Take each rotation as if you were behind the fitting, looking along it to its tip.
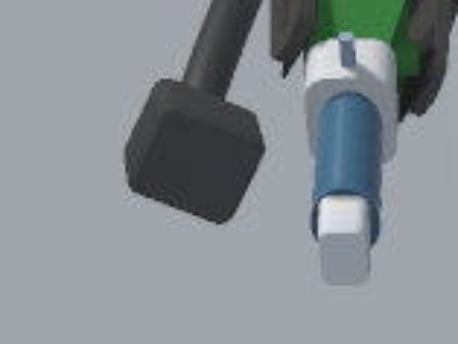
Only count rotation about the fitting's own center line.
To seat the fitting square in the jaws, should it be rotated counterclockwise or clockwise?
Counterclockwise
